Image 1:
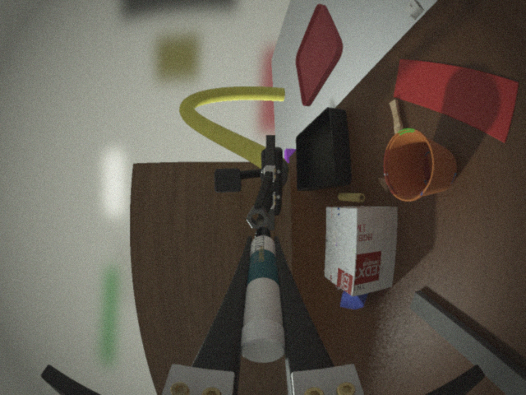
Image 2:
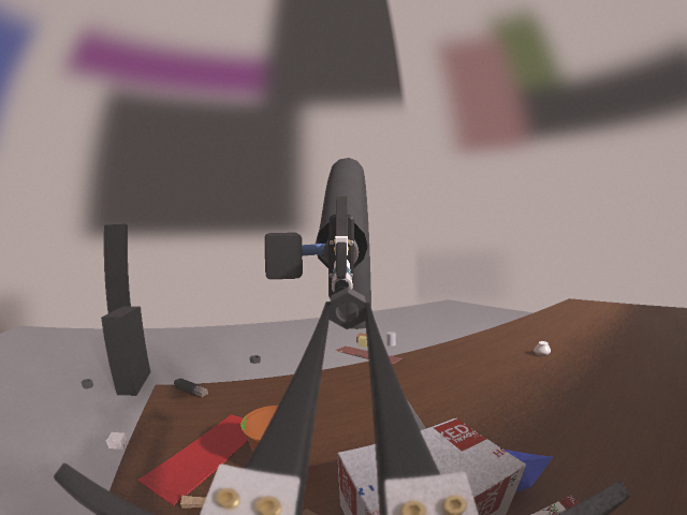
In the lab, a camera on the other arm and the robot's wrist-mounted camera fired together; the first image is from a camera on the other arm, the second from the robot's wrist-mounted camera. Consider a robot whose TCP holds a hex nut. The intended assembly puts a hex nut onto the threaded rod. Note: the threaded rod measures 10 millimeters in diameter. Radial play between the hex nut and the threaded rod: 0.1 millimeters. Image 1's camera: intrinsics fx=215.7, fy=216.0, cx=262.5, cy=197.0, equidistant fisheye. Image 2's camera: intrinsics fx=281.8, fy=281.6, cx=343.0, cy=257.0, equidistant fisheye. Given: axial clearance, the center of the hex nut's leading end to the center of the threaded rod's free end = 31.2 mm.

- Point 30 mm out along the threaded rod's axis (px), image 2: x=342, y=312
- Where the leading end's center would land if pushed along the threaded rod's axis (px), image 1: x=256, y=236
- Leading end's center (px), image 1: x=257, y=219
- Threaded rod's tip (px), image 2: x=342, y=294
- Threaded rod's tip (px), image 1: x=262, y=233

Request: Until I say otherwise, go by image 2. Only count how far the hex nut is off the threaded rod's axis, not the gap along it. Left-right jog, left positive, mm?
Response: 2.7 mm

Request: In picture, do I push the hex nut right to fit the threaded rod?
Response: No
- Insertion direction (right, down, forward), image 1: [0.00, 0.27, -0.96]

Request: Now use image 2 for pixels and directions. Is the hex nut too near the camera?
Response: Yes
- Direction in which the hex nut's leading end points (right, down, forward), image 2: [0.03, -0.21, 0.98]
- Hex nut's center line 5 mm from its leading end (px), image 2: x=347, y=308
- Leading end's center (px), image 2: x=347, y=304

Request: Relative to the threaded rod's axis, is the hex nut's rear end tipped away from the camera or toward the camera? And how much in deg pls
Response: Away, 2.7°
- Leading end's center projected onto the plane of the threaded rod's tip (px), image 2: x=346, y=287
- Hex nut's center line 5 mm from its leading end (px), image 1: x=258, y=216
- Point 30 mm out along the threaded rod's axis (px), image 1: x=262, y=217

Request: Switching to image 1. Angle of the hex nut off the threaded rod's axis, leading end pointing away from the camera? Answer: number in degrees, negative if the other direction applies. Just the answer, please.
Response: +2.3
